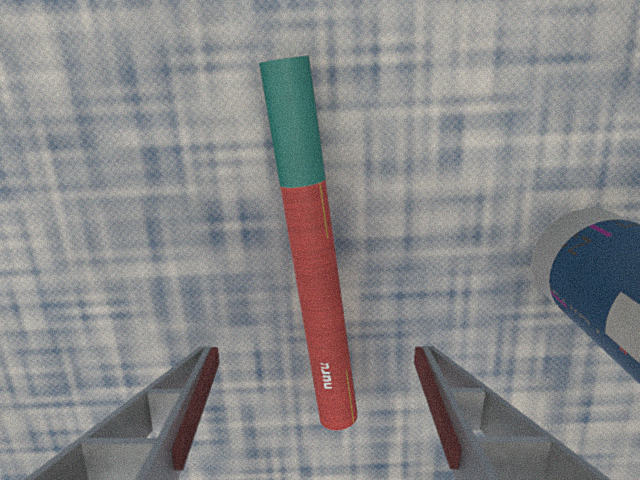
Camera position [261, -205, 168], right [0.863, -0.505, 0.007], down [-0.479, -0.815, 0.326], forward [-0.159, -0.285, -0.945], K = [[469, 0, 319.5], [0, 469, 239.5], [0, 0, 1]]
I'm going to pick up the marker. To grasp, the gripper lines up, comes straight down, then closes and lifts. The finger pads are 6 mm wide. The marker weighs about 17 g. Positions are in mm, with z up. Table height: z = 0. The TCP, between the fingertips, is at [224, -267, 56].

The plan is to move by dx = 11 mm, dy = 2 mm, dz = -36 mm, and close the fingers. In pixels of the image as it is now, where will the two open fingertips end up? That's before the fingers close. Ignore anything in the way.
[264, 279] and [420, 278]

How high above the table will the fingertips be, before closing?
20 mm

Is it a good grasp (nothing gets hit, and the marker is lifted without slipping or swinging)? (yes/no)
no

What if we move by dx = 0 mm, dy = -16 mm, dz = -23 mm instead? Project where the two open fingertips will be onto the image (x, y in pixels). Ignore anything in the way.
[260, 353] and [422, 353]
